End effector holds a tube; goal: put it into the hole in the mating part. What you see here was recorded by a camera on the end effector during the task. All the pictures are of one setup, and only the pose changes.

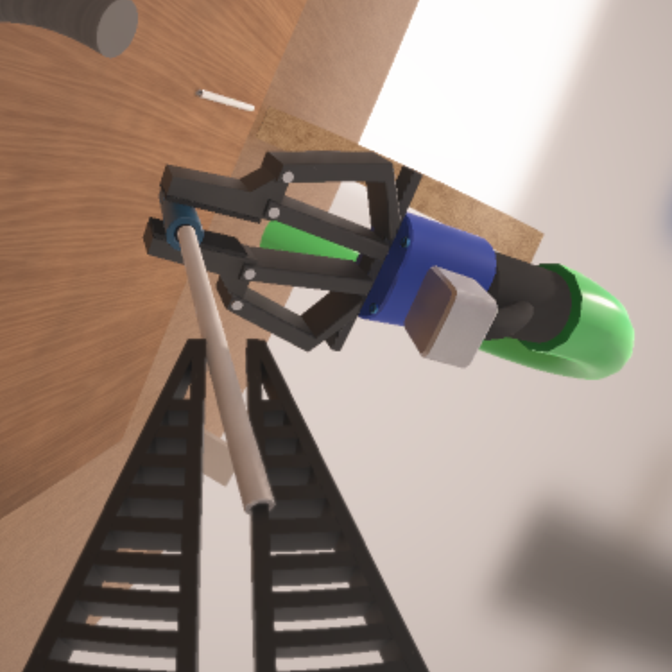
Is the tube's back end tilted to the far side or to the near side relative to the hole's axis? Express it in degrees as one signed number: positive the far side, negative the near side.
+7

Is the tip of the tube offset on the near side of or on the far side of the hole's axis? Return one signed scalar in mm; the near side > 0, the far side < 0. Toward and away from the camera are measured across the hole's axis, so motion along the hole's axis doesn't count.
+2

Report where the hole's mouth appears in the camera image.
(185, 234)

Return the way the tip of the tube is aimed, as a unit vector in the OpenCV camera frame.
[-0.20, -0.51, 0.84]

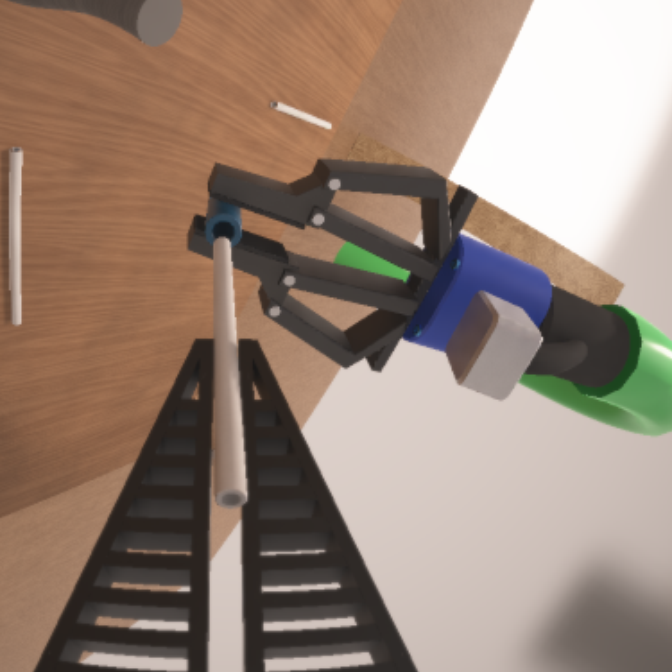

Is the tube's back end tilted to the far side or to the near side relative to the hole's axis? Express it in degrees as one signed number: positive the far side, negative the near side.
+4

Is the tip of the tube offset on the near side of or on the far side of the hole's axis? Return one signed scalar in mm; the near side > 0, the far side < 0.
-4

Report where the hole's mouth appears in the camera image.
(223, 231)

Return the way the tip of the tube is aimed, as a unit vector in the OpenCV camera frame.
[-0.04, -0.44, 0.90]
